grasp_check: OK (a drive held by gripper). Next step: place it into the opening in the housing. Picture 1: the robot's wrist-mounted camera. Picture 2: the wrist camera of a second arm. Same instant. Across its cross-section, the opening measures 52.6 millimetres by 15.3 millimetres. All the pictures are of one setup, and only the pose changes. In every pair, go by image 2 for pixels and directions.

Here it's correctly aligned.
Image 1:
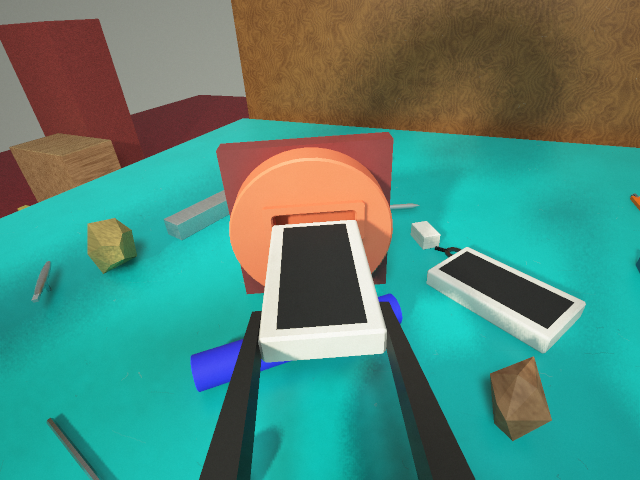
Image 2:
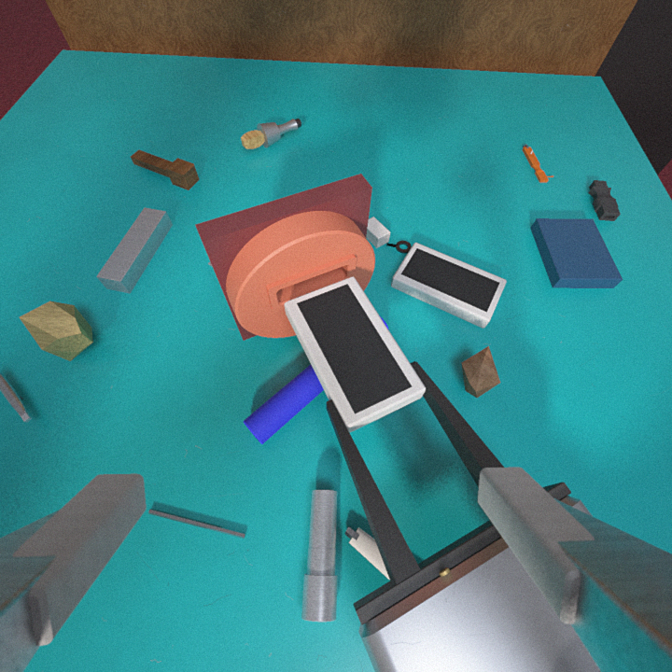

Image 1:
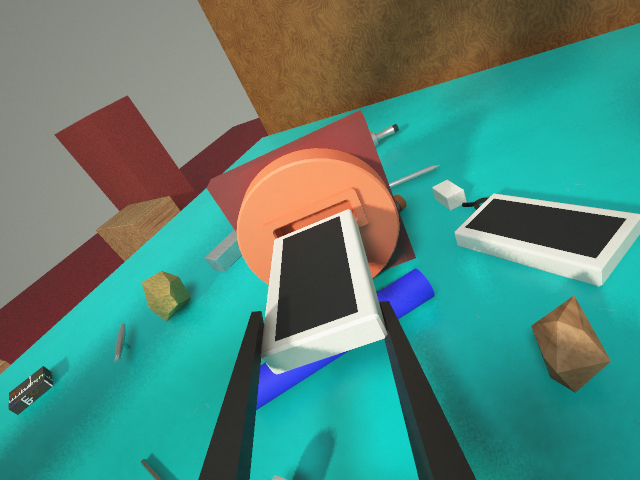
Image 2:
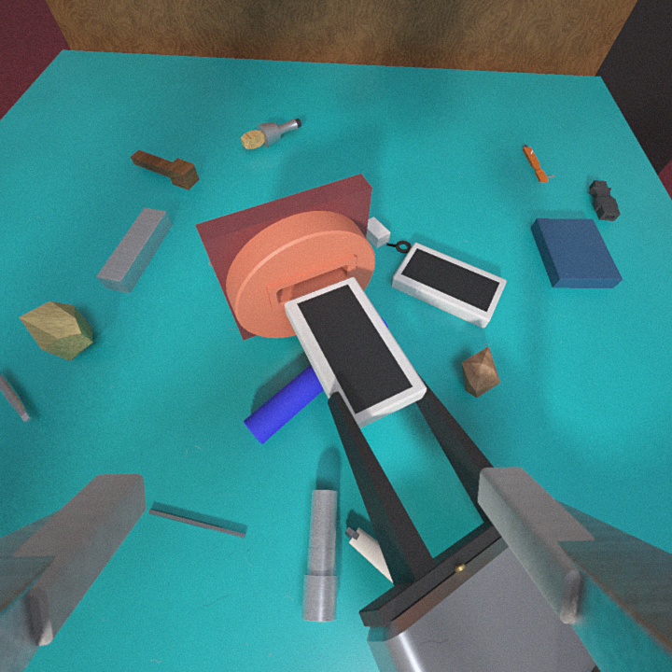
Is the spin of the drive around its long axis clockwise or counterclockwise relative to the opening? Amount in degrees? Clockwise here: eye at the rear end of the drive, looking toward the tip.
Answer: 0 degrees
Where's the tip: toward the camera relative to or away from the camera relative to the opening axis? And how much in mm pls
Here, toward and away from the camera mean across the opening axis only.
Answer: 0.2 mm toward
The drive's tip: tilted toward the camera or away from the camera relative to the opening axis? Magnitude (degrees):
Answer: 1 degree away
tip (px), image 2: [319, 294]
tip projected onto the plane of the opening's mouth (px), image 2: [314, 284]
